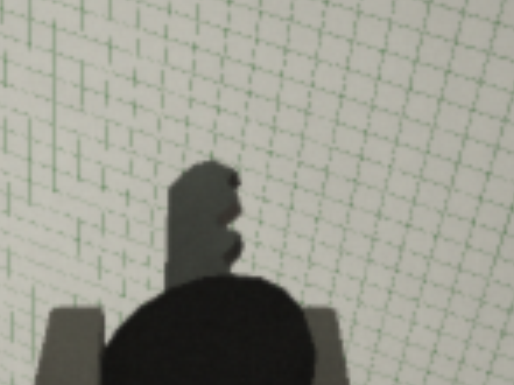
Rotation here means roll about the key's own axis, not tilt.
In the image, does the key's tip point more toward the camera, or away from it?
away
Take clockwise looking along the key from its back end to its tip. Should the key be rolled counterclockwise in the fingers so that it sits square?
no
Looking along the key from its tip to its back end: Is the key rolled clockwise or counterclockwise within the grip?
clockwise
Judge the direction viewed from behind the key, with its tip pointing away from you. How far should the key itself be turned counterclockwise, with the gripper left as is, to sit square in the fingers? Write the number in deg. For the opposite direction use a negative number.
-18
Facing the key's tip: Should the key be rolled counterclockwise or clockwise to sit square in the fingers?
counterclockwise
